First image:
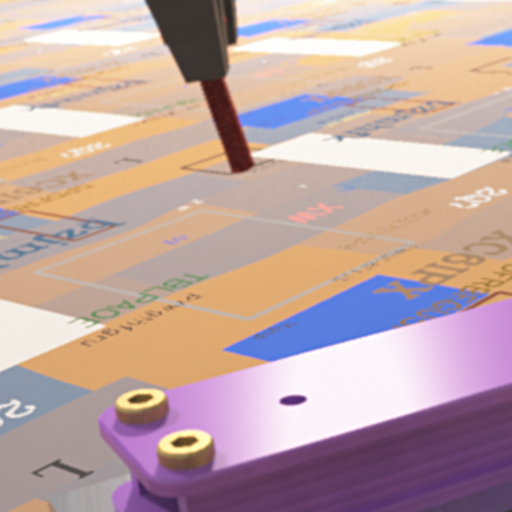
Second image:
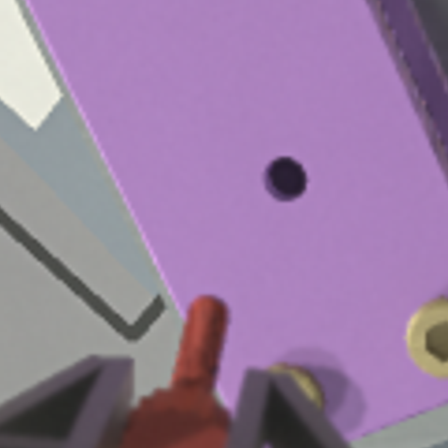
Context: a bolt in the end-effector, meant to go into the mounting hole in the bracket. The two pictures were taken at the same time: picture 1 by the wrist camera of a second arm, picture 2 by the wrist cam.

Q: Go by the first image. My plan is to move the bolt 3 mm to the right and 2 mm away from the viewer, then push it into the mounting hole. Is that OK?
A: Not yet. Tilt the bolt's back end 12° to the right and 9° away from the viewer, pivoting on its tip. Then make that move, and slide it straight in.

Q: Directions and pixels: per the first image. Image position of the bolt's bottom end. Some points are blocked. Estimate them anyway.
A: [243, 168]

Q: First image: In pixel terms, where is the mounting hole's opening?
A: [293, 400]

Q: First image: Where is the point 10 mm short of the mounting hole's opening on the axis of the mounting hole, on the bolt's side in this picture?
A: [285, 325]

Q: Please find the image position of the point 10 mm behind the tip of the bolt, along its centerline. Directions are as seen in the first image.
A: [213, 85]

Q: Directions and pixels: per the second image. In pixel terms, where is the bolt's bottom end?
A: [209, 312]

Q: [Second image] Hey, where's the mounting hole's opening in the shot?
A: [285, 179]

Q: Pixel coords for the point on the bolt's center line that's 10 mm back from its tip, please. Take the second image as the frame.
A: [193, 385]

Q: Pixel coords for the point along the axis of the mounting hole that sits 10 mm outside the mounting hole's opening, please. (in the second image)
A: [253, 206]

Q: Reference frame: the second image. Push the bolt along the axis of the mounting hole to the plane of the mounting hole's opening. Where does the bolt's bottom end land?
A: [309, 214]

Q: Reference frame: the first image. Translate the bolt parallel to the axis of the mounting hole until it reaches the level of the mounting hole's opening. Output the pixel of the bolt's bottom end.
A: [270, 408]

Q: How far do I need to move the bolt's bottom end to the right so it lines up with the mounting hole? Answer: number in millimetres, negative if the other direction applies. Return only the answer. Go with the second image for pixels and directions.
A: -2

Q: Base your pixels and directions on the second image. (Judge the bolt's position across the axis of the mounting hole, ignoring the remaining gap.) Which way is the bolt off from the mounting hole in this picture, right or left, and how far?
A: Right, 2 mm
